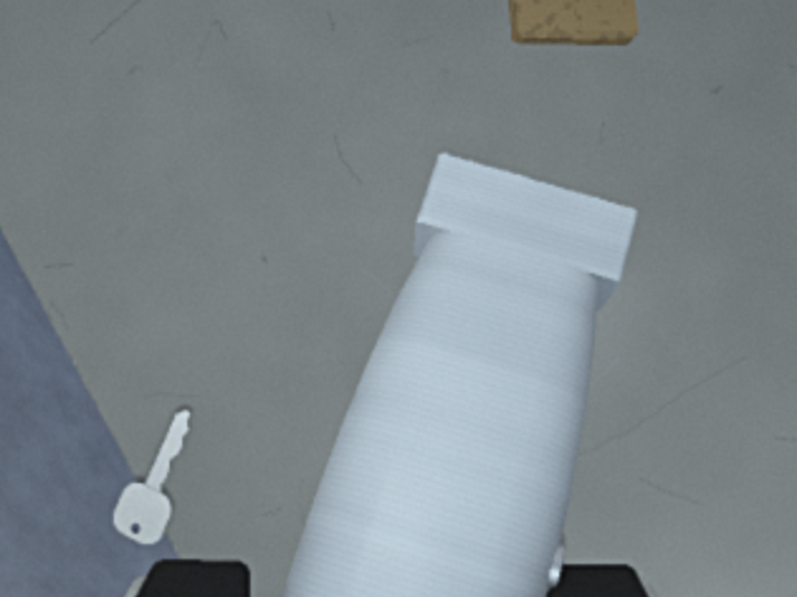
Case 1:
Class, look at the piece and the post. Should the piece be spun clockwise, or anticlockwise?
clockwise
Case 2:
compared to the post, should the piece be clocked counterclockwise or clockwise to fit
clockwise
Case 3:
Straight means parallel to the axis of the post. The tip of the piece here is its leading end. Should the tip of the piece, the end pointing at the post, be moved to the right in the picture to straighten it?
No
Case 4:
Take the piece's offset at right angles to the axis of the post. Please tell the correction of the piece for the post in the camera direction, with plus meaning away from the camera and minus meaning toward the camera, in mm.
+2.5 mm
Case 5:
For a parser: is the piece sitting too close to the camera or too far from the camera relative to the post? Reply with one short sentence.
It is too close to the camera.
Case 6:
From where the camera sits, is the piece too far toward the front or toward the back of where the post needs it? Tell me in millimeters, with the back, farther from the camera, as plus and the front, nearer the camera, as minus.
-2.5 mm
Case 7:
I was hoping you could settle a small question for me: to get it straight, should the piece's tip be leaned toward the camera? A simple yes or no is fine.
Yes
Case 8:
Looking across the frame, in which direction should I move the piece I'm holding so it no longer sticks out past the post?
To the right.
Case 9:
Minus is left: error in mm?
-6.3 mm
